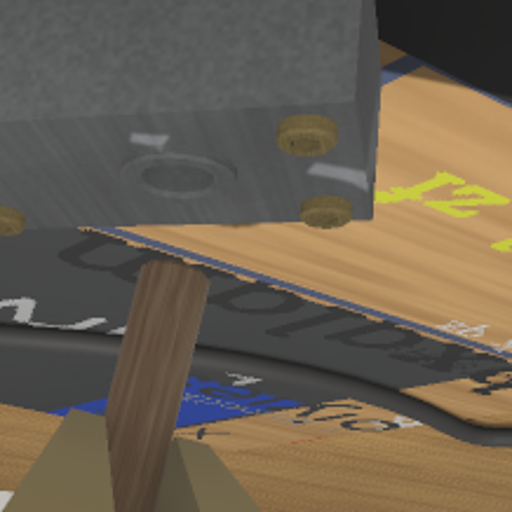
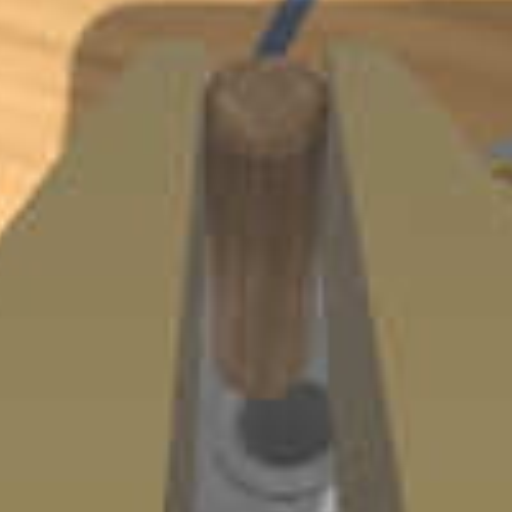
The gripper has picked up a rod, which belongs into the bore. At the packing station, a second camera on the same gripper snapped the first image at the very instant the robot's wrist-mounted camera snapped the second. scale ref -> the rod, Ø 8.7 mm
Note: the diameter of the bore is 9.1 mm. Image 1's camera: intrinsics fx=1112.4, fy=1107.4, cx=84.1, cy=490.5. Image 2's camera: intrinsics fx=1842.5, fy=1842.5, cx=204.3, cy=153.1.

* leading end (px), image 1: [176, 271]
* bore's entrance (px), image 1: [177, 182]
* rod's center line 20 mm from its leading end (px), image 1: [138, 425]
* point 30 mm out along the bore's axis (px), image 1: [156, 418]
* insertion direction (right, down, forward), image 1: [0.09, -0.99, 0.12]
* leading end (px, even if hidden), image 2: [259, 357]
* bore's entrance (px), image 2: [287, 418]
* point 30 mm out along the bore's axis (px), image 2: [238, 243]
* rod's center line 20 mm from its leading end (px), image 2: [263, 229]
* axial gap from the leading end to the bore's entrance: 0.0113 m
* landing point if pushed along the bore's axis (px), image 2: [276, 416]
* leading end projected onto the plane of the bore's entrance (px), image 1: [184, 183]
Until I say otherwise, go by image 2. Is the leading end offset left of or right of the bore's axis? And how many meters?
0.0008 m left
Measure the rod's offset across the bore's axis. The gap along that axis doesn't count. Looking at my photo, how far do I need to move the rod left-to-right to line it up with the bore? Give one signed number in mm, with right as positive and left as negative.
+0.8 mm
